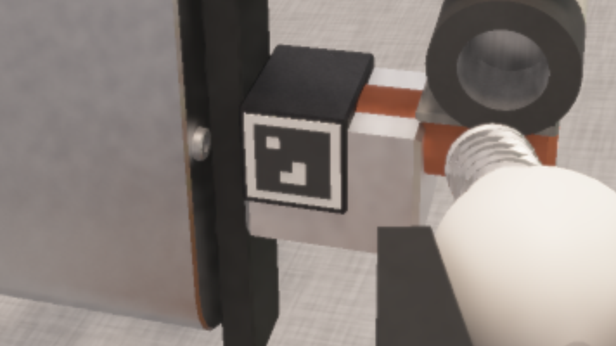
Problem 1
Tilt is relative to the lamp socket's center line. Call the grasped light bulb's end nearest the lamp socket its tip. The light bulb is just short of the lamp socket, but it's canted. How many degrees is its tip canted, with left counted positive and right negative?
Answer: +17°

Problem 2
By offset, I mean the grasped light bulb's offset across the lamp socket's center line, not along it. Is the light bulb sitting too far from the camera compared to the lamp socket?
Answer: Yes

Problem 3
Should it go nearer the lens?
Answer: Yes

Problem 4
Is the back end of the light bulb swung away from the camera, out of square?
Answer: No
